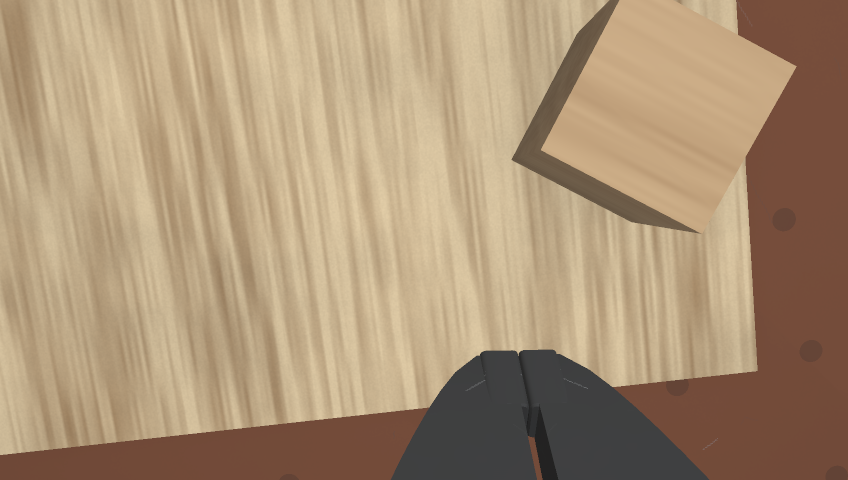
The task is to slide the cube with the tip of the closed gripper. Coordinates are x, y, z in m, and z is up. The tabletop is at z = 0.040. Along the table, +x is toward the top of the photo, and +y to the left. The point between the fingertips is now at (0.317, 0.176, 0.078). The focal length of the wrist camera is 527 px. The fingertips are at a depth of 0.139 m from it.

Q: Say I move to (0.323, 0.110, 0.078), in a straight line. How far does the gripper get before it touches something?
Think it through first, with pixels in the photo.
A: Path of the gripper's tip: (516, 365) to (766, 343)
Height above the table: 0.038 m to 0.038 m
Nothing is in the way.
Answer: All the way

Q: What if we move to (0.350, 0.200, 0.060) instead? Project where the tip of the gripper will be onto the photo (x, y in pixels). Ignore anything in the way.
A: (424, 235)

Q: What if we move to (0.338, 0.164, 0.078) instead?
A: (564, 290)
